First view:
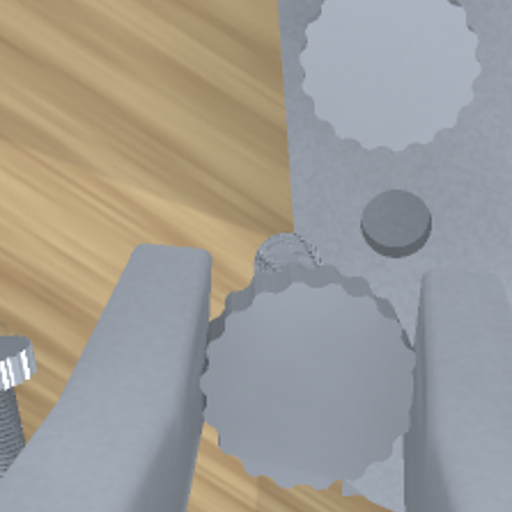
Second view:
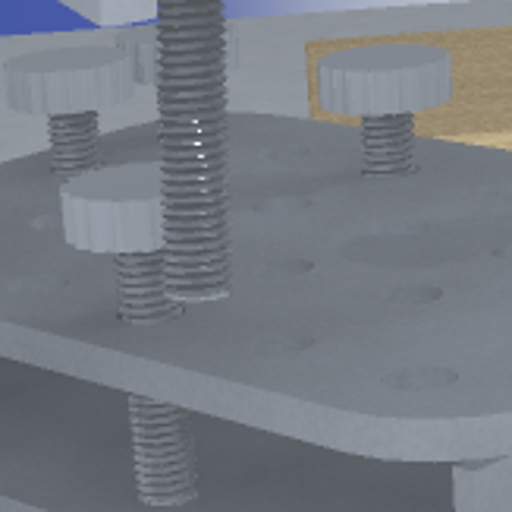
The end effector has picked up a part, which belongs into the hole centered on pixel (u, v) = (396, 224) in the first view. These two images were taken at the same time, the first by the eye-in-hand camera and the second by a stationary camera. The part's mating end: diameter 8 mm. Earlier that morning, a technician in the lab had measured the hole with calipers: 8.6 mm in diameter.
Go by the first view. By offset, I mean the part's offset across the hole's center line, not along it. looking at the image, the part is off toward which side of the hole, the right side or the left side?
the left side
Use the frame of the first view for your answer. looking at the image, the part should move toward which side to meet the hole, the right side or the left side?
the right side
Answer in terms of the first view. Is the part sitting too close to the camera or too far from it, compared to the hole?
Too far
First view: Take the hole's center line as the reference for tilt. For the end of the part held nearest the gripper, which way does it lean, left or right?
right
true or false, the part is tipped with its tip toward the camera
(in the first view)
false
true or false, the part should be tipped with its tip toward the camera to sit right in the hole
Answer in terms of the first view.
true
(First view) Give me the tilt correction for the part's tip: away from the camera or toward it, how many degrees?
Toward the camera, 1.5°
